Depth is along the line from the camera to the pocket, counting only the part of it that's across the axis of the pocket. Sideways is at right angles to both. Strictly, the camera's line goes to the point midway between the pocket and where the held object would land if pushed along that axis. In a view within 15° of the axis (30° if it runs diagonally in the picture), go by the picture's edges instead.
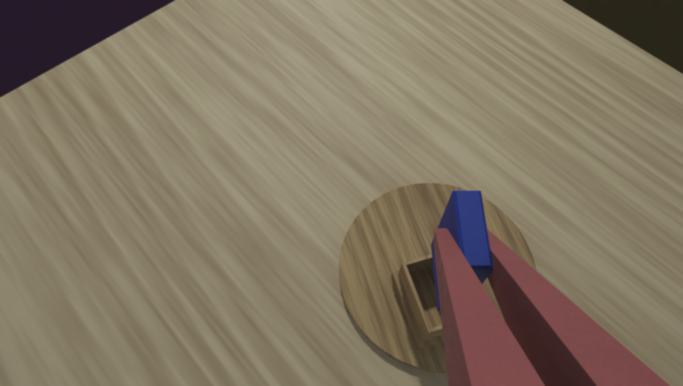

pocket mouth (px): (431, 291)
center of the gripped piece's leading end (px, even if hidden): (445, 277)
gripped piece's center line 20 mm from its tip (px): (457, 255)
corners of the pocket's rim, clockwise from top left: (406, 264), (432, 257), (458, 319), (430, 328)
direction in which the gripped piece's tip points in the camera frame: [0.00, 0.49, 0.87]
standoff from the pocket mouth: 32.6 mm
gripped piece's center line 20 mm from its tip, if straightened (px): (457, 256)
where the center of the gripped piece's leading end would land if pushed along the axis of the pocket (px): (430, 303)
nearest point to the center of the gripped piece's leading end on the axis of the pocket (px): (446, 263)
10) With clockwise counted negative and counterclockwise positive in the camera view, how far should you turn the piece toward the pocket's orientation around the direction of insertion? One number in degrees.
+17°
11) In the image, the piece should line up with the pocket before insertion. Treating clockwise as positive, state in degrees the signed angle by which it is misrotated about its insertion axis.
+17°
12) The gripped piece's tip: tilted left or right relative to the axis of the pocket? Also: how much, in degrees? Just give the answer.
0°
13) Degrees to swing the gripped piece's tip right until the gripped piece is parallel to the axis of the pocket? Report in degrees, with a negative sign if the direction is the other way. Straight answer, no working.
0
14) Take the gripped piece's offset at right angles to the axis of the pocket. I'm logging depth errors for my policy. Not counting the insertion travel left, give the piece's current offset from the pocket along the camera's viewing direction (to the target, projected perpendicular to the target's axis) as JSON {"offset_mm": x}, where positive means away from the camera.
{"offset_mm": -4.8}
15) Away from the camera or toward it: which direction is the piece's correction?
Away from the camera.
